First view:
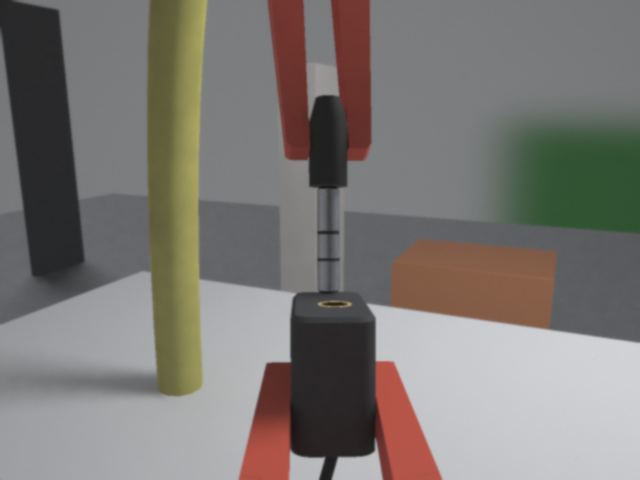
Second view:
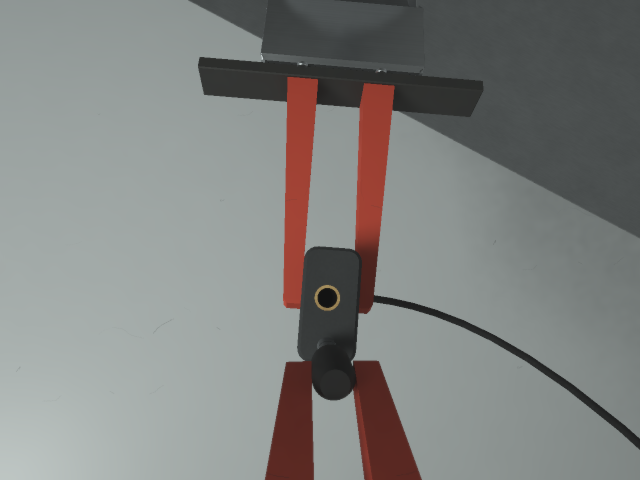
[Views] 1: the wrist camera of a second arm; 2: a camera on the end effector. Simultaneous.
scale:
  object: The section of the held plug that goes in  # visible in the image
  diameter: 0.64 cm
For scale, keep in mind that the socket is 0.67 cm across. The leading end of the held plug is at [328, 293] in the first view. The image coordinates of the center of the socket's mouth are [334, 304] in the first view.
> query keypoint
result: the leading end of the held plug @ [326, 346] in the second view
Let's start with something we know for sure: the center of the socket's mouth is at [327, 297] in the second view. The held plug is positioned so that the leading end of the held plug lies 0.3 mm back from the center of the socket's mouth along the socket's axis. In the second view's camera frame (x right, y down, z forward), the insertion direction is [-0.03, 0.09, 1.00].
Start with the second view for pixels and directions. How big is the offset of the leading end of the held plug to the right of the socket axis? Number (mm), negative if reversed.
-0.4
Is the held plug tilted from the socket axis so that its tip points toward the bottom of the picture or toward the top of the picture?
Up
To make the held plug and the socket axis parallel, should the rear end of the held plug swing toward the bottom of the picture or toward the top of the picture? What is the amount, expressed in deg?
Up, 3.6°
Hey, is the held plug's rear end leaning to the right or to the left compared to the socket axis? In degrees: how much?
Left, 0.2°
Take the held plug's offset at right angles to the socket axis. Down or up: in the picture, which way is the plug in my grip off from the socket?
down
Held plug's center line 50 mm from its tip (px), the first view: [327, 115]
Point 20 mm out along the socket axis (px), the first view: [334, 224]
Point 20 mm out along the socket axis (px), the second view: [330, 298]
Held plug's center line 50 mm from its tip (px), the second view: [334, 380]
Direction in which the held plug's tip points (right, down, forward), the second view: [-0.03, 0.03, 1.00]
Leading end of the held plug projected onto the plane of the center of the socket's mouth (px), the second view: [326, 346]
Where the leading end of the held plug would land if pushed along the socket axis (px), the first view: [328, 294]
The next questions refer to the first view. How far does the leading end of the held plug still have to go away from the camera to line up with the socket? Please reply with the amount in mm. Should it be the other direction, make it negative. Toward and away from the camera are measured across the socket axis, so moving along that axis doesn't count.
-15.9
